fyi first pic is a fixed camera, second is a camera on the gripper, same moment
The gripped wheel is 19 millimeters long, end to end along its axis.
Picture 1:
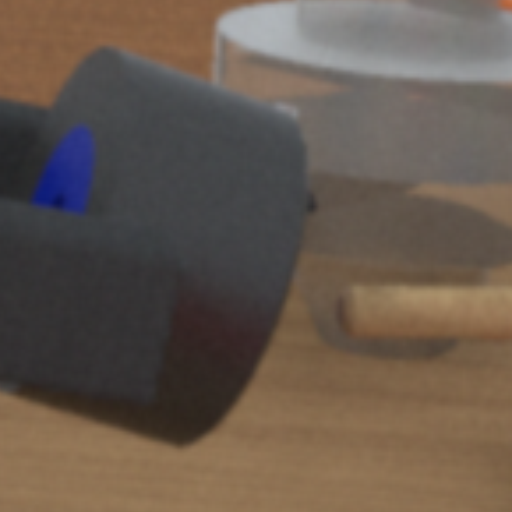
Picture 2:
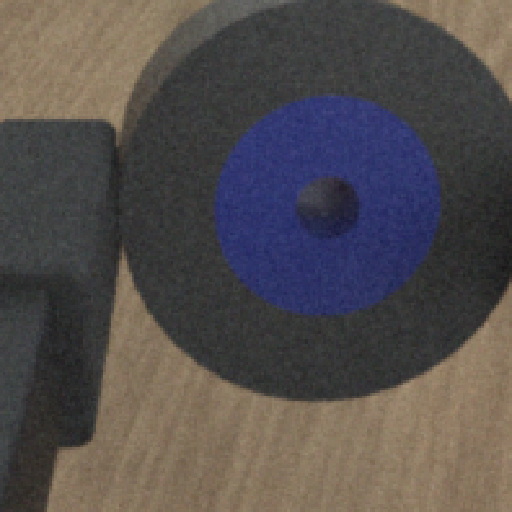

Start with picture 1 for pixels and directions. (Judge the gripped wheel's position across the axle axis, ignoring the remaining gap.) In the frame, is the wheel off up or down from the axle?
up

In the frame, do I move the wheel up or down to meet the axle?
down

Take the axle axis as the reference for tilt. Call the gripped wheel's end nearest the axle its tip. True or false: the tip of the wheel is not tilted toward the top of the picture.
True

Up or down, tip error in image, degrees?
Down 16.7°

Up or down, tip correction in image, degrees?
Up 16.7°

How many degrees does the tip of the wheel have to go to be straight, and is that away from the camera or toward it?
8.6°, toward the camera

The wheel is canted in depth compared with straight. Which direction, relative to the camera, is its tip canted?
Away from the camera

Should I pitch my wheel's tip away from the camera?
No.
